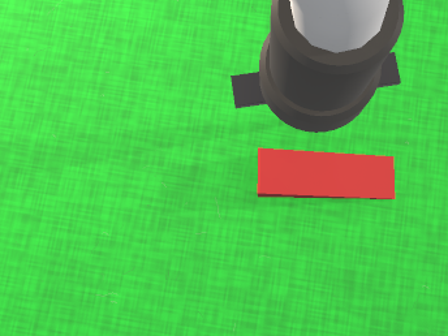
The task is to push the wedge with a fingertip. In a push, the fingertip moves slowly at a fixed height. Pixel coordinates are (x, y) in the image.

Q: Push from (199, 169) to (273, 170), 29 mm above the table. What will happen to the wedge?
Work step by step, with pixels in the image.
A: In the image, it goes mostly right.
The center of mass is at (308, 174).
The push's line passes through the center of mass.
Pushing right, through the center of mass, slides it with almost no turn.
Answer: It slides along with almost no turn.
